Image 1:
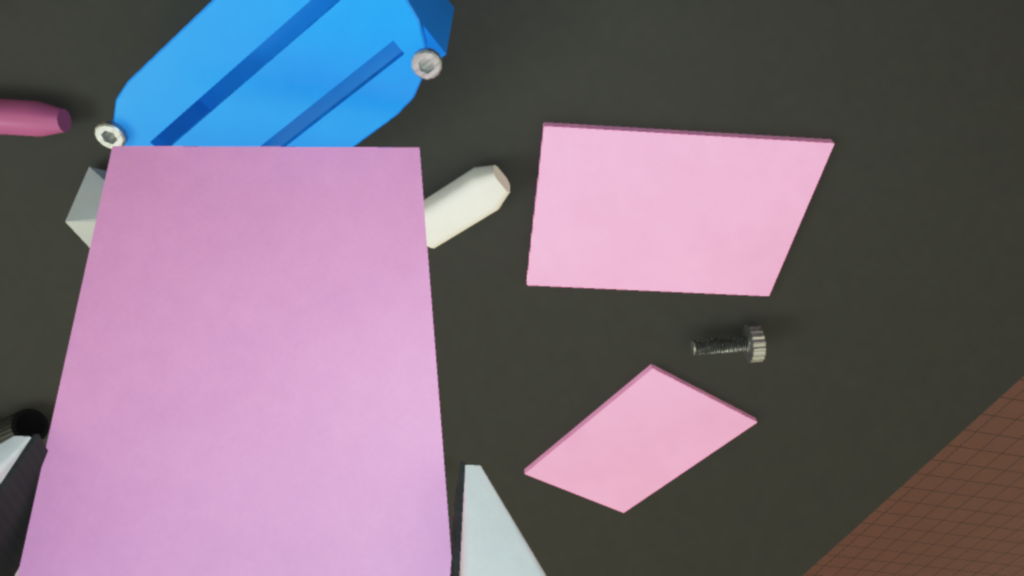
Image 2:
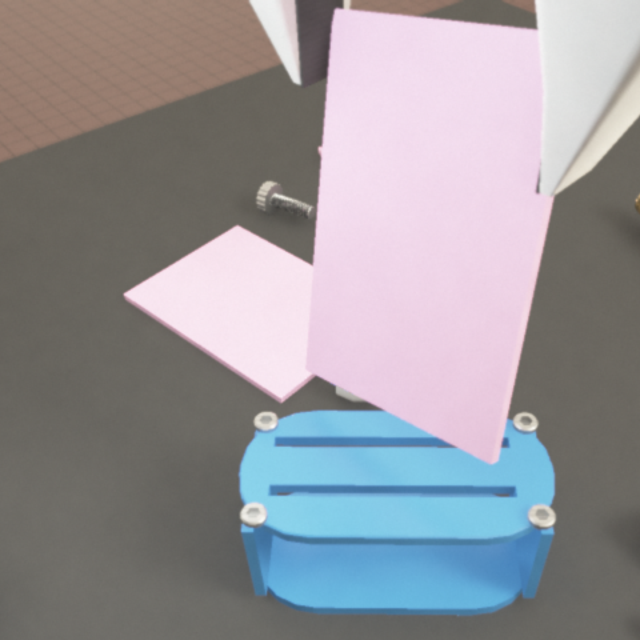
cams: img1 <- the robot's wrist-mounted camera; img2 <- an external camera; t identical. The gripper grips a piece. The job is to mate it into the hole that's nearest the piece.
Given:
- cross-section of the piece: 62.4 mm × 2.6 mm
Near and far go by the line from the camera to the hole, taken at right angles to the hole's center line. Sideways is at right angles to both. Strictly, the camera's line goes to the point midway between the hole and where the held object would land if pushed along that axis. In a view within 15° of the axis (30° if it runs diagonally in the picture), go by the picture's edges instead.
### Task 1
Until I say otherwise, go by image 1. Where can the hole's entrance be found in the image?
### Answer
(298, 126)
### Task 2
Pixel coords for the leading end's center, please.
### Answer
(273, 150)
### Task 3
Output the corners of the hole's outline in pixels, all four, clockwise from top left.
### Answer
(206, 189), (393, 40), (404, 53), (218, 198)
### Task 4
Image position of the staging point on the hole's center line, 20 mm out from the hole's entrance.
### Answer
(276, 169)
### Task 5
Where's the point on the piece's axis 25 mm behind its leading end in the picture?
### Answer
(267, 247)
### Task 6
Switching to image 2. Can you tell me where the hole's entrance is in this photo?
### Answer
(391, 442)
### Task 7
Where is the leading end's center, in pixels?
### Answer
(392, 411)
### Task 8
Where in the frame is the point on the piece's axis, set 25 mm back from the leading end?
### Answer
(405, 319)
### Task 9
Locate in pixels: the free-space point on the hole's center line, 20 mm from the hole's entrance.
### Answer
(392, 391)
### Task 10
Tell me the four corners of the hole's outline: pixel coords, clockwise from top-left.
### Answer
(275, 436), (508, 437), (510, 448), (273, 446)
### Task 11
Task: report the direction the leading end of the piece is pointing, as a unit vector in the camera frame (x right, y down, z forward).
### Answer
[-0.10, 0.89, 0.44]
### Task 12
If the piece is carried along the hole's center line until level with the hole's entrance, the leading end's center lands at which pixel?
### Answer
(391, 448)
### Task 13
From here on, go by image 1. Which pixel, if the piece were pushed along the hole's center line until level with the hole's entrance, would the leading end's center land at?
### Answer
(290, 118)
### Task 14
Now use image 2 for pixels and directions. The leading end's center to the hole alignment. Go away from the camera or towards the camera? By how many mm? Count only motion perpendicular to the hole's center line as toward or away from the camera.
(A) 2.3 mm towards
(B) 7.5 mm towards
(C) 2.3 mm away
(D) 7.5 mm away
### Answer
C
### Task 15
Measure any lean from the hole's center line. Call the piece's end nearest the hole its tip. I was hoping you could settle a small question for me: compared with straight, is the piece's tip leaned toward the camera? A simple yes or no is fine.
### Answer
Yes
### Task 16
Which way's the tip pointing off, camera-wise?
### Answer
Toward the camera.
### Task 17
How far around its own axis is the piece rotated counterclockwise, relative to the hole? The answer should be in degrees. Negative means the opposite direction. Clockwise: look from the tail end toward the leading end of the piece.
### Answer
-43.3
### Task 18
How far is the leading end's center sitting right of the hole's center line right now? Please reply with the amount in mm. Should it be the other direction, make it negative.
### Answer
0.1
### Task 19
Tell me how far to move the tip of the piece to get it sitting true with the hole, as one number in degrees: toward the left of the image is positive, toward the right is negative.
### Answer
-5.7°
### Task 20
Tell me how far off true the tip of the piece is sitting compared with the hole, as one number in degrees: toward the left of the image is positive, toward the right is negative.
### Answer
5.7°
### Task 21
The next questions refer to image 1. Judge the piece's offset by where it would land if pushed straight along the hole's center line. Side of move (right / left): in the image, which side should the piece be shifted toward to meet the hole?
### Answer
Right
